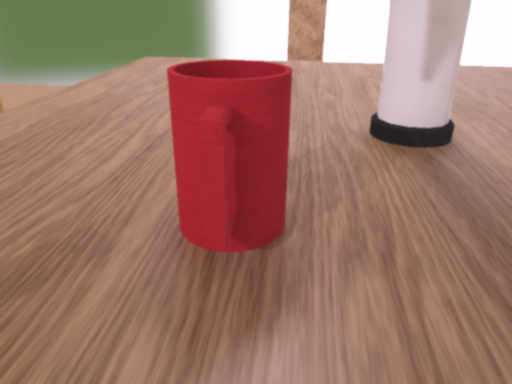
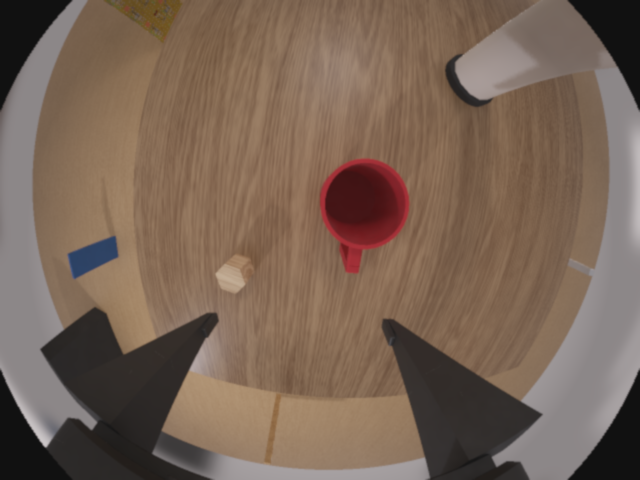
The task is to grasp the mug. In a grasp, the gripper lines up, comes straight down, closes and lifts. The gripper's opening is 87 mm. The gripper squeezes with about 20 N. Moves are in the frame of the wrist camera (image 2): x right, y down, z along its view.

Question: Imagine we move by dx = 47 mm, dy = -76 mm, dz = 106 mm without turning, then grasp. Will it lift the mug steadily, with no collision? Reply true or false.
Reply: true
